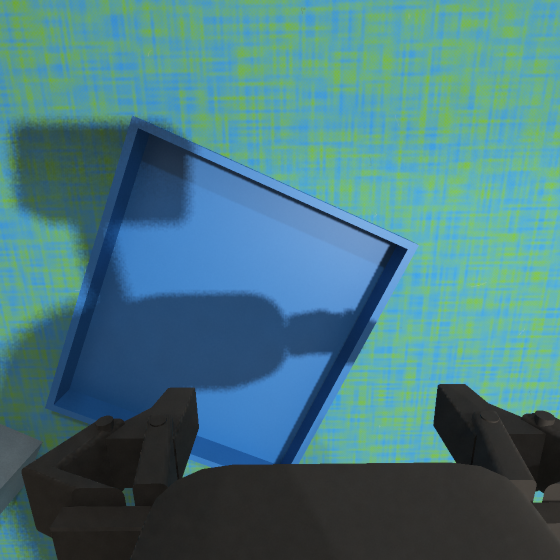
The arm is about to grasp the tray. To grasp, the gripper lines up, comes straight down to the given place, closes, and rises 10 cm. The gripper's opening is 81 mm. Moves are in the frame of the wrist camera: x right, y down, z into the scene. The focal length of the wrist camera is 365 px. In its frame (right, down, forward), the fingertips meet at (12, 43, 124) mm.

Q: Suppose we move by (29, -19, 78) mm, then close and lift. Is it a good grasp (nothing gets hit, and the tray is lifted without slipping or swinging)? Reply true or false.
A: true
